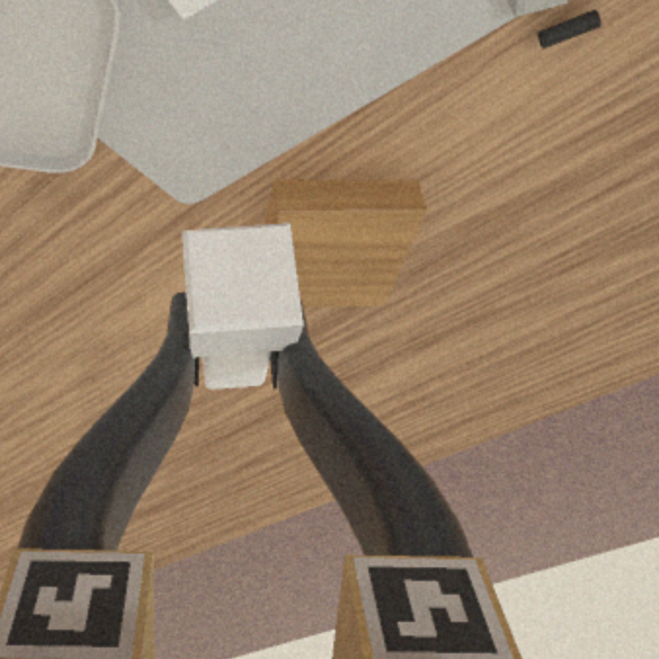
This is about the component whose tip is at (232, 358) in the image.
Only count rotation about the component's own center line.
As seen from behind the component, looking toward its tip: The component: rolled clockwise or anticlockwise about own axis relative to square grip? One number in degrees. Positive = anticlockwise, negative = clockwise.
6
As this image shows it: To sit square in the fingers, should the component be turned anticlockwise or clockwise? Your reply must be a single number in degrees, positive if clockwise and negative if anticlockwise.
6
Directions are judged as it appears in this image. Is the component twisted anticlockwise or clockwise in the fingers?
anticlockwise
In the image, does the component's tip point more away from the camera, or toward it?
away
